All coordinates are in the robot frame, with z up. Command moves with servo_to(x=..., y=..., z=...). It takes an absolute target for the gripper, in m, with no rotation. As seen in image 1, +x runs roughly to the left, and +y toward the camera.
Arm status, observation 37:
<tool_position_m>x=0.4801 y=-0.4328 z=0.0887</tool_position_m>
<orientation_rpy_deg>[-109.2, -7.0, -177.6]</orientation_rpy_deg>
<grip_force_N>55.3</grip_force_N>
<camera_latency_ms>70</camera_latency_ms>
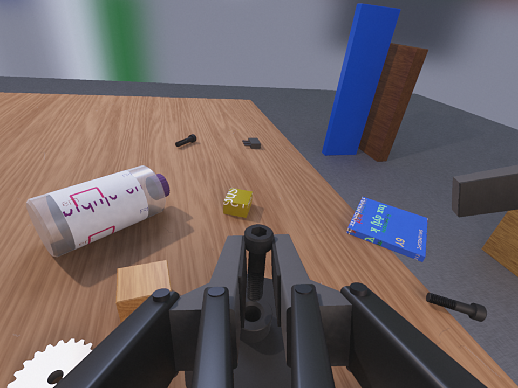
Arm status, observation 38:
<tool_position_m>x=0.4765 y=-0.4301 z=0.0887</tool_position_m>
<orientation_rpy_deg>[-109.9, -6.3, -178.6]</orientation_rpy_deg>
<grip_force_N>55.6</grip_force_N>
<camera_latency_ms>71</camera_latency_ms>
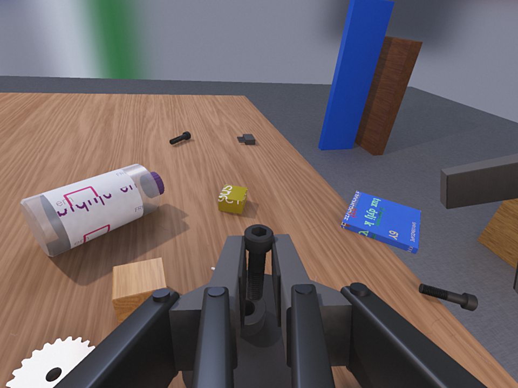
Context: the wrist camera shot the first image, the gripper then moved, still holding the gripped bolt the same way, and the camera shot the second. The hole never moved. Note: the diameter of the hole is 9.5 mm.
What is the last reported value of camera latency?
71 ms

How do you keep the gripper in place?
servo_to(x=0.4765, y=-0.4301, z=0.0887)
